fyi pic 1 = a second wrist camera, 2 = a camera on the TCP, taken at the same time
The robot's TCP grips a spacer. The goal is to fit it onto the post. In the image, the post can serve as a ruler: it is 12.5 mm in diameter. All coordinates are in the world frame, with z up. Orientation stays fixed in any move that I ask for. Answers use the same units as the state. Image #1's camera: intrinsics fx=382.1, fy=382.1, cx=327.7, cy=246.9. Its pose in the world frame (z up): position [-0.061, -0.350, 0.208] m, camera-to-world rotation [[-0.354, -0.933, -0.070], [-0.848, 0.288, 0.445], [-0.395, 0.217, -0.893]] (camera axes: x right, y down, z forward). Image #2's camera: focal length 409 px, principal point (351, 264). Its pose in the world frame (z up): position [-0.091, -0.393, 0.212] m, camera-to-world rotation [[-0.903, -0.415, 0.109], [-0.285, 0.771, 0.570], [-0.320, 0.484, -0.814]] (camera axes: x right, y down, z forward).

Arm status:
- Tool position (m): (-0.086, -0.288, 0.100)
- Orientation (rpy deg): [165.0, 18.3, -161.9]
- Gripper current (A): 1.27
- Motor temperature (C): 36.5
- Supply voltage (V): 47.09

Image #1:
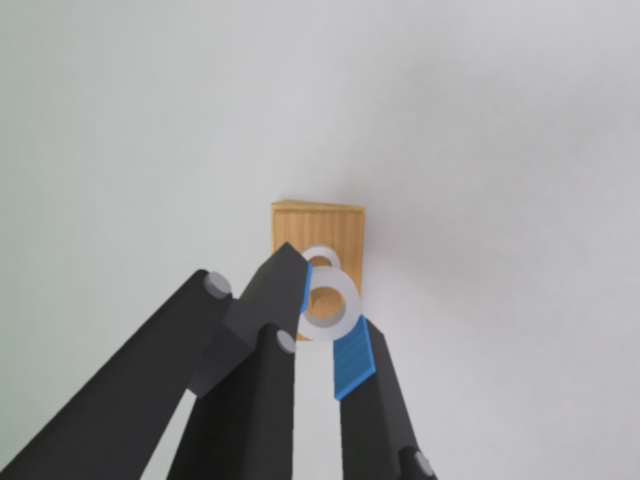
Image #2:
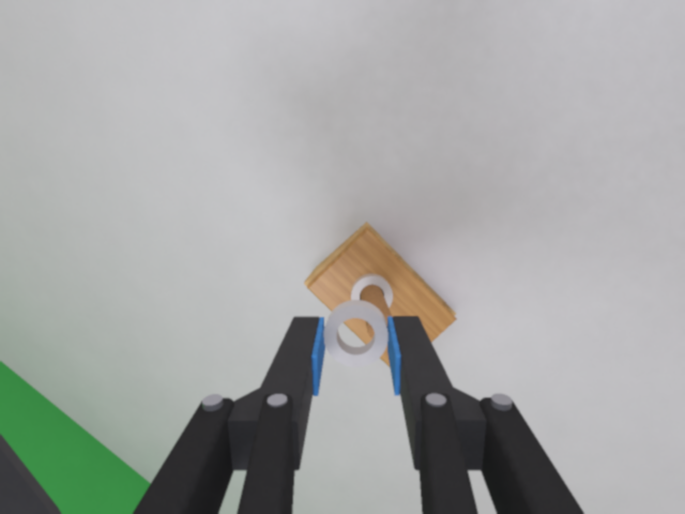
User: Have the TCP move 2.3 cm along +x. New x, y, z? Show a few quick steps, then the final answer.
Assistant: Now at (-0.086, -0.288, 0.100)
Move by (0.023, 0.000, 0.000)
x: -0.086 + 0.023 = -0.063
y: -0.288 + 0.000 = -0.288
z: 0.100 + 0.000 = 0.100
=> (-0.063, -0.288, 0.100)

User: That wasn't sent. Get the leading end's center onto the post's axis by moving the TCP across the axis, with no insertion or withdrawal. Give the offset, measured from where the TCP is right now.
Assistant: (-0.013, 0.002, -0.002)
